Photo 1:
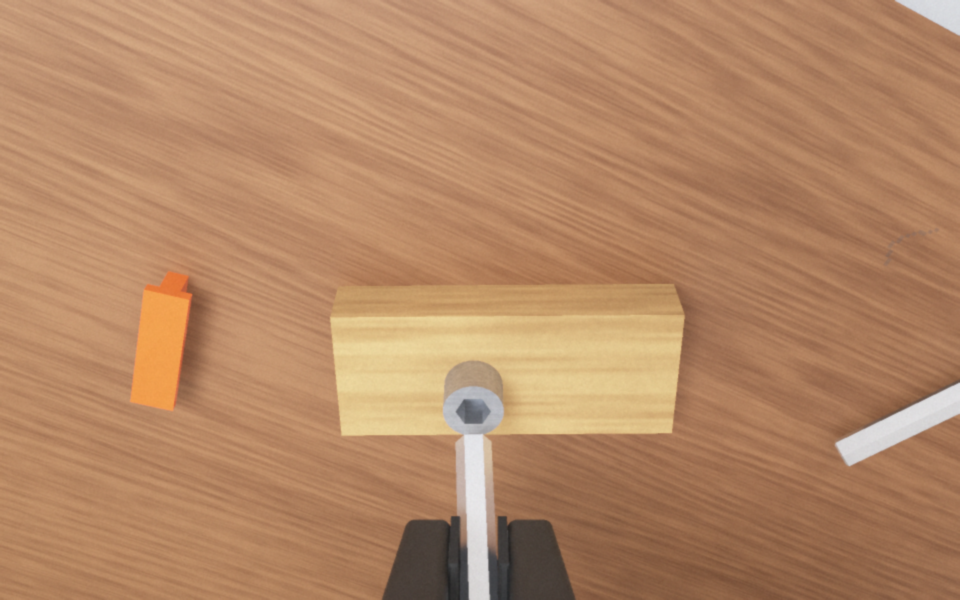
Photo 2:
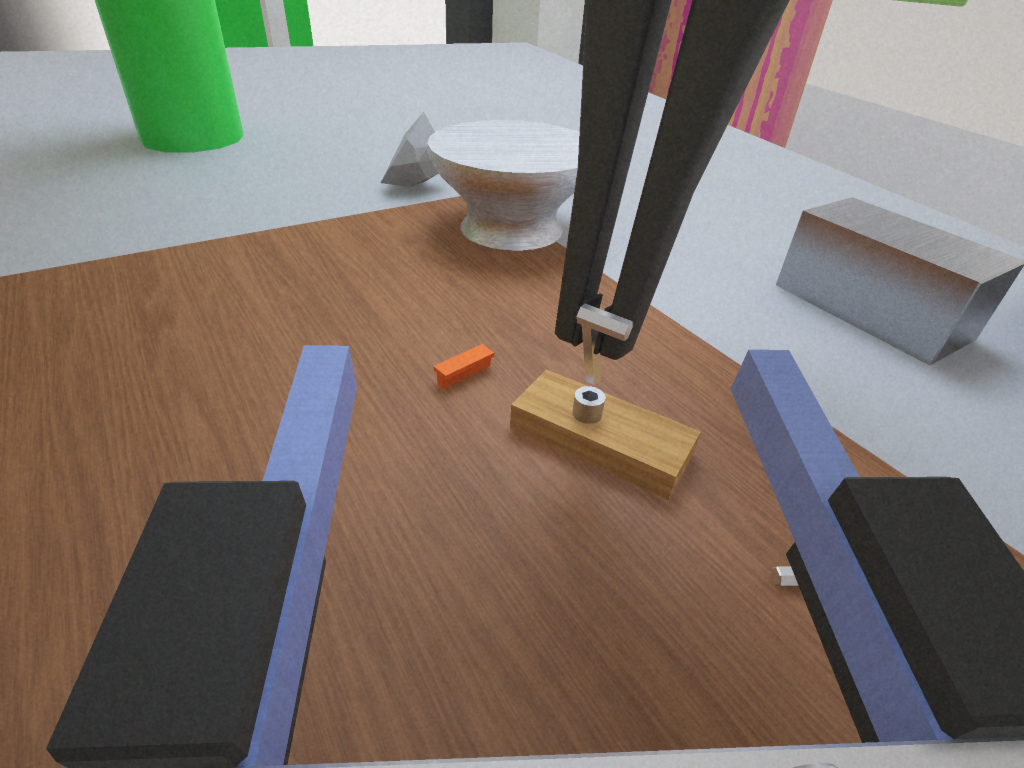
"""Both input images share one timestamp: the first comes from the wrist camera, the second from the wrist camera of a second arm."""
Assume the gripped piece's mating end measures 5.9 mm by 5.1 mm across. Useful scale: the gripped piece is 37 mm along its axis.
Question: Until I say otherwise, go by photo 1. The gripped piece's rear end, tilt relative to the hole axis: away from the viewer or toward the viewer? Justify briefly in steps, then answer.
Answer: Tip at [473, 440]
20 mm back along its center line: [477, 555]
If it were straight, that would be at [472, 523]
The difference has a component of 39.8 px away from the viewer
At about 4.95 px/mm, that's 39.8 / 4.95 = 8.0 mm
Its rear end leans asin(8.0 / 20) = 24° that way, so its tip points toward the viewer
=> Away

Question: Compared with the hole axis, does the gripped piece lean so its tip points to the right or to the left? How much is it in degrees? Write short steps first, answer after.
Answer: Tip at [473, 440]
20 mm back along its center line: [477, 555]
If it were straight, that would be at [472, 523]
The difference has a component of 5.3 px to the right
At about 6.62 px/mm, that's 5.3 / 6.62 = 0.8 mm
Its rear end leans asin(0.8 / 20) = 2° that way, so its tip points to the left
=> Left, 2 degrees

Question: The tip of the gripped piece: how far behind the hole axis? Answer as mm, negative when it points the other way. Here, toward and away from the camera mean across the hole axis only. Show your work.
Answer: Photo 1: tip at [473, 440], hole at [473, 411]
Photo 2: tip at [593, 377], hole at [590, 395]
Let g be the gap along the axis, d the offset away from photo 1's camera, and s the offset to the right in photo 1
s ≈ 0.1 mm
In photo 1 it looks 4.7 mm out along the axis: 0.59 g + 0.81 d = 4.7
In photo 2 it looks 6.2 mm out along the axis: 0.78 g - 0.58 d - 0.23 s = 6.2
Solving: g = 8.0 mm, d = 0.0 mm
=> 0.0

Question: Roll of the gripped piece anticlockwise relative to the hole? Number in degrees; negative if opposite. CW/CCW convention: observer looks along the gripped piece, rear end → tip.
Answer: 0

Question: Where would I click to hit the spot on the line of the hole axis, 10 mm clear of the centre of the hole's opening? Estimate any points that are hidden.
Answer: [472, 447]

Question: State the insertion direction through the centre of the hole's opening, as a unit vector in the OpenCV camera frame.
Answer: [0.00, -0.50, 0.87]

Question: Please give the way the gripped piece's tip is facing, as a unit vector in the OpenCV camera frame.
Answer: [-0.04, -0.80, 0.60]

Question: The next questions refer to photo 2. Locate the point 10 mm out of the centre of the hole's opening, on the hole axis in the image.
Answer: [593, 372]

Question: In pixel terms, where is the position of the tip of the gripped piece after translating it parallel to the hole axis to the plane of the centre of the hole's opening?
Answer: [590, 395]

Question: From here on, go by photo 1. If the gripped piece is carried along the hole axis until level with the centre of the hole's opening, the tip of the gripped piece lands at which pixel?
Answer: [473, 411]
